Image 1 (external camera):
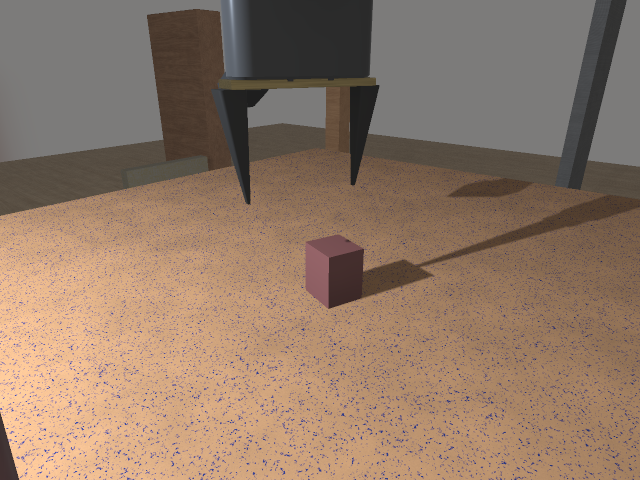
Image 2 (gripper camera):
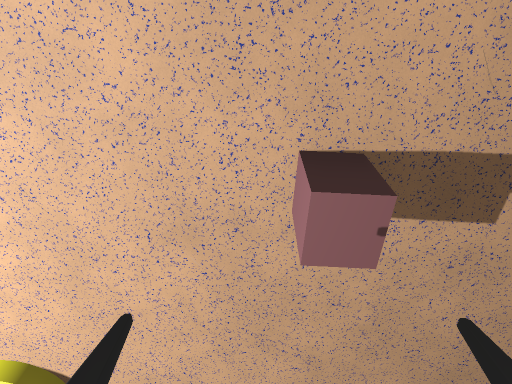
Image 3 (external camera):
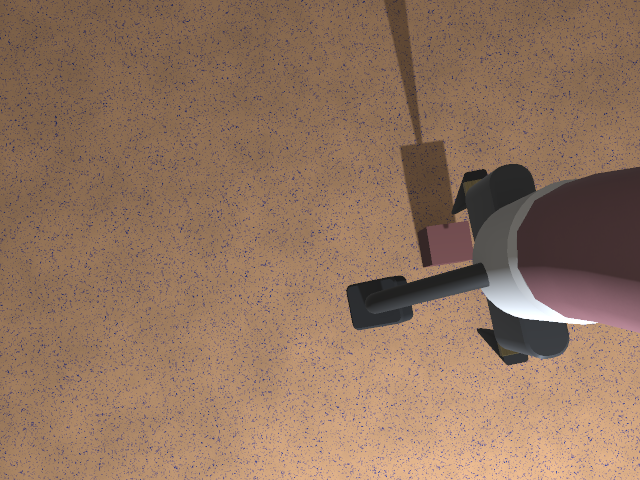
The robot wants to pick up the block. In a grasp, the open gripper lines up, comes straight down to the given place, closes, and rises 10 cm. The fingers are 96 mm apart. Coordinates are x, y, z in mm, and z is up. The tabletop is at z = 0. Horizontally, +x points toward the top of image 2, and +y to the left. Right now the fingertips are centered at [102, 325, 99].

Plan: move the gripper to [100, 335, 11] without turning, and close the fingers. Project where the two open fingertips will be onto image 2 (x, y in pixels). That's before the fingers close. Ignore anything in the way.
[174, 188] and [350, 190]

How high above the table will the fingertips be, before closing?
11 mm

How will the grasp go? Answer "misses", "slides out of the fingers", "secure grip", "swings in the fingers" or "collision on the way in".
collision on the way in

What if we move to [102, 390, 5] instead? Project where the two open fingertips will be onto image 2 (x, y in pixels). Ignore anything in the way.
[78, 179] and [248, 180]

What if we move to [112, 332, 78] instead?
[128, 247] and [413, 250]

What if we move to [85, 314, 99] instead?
[177, 354] and [478, 359]
